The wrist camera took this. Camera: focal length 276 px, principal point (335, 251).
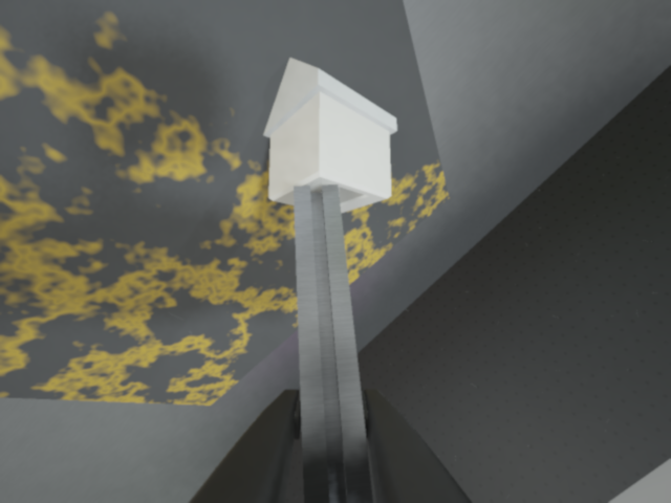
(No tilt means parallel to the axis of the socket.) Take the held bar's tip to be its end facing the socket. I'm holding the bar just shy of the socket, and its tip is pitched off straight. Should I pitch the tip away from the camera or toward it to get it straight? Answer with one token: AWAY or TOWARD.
TOWARD
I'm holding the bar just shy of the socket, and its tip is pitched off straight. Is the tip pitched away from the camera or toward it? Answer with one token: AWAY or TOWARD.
AWAY
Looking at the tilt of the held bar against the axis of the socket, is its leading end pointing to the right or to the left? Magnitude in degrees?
Left, 4°
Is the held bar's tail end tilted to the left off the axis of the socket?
No
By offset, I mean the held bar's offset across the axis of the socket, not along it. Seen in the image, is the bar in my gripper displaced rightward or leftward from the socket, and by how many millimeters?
Leftward, 11 mm
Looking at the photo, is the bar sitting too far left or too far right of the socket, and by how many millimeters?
Too far left, 11 mm
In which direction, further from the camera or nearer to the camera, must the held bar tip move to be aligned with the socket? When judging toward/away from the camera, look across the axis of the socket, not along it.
Further
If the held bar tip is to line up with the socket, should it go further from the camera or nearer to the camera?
Further
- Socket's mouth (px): (337, 197)
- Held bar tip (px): (316, 197)
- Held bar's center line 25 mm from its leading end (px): (319, 244)
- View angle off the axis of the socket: 71°
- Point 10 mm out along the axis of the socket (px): (337, 216)
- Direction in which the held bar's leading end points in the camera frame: [-0.09, -0.92, 0.39]
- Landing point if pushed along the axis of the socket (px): (316, 191)
